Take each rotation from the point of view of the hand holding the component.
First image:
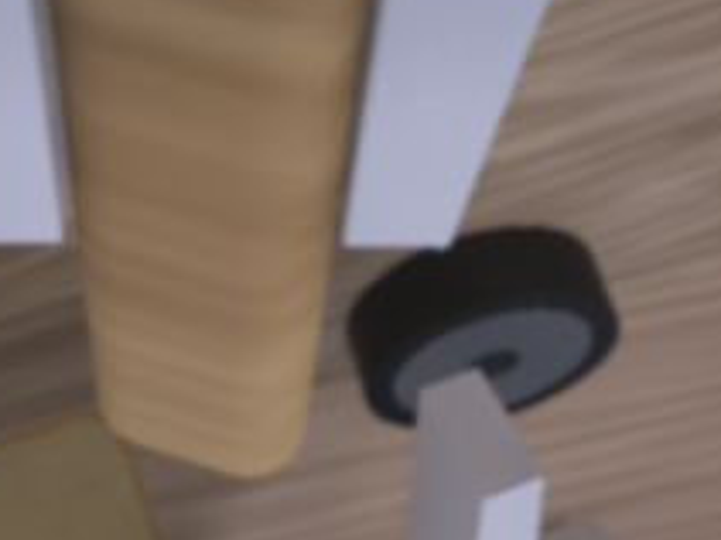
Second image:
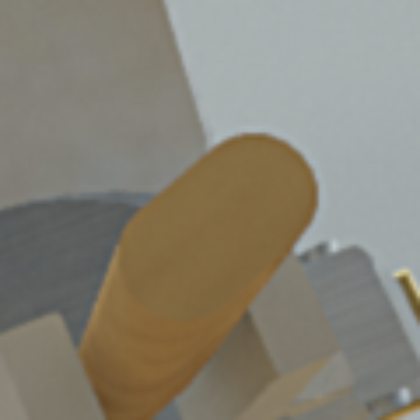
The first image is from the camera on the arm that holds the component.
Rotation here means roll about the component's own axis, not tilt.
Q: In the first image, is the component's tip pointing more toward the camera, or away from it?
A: Away

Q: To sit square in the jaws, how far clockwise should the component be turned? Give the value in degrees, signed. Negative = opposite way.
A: -19
